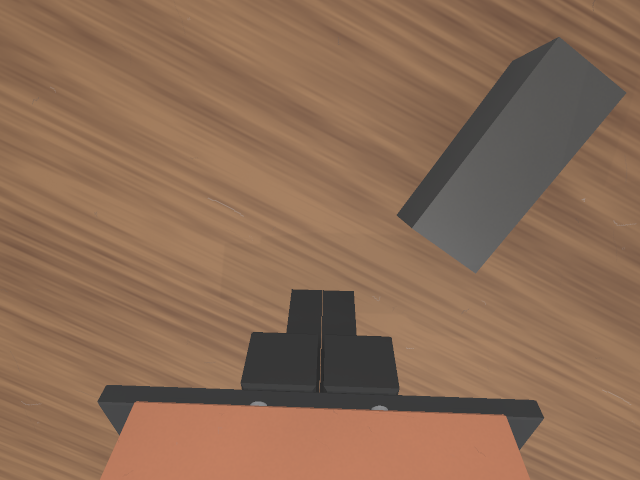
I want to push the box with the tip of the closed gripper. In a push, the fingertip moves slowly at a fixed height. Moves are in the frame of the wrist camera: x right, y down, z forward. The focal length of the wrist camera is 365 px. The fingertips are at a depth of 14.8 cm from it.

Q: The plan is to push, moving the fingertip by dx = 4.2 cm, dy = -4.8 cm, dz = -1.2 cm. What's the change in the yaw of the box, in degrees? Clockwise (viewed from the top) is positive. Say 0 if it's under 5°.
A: 10

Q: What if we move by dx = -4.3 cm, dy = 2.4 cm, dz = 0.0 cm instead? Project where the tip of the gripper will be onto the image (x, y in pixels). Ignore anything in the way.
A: (217, 363)
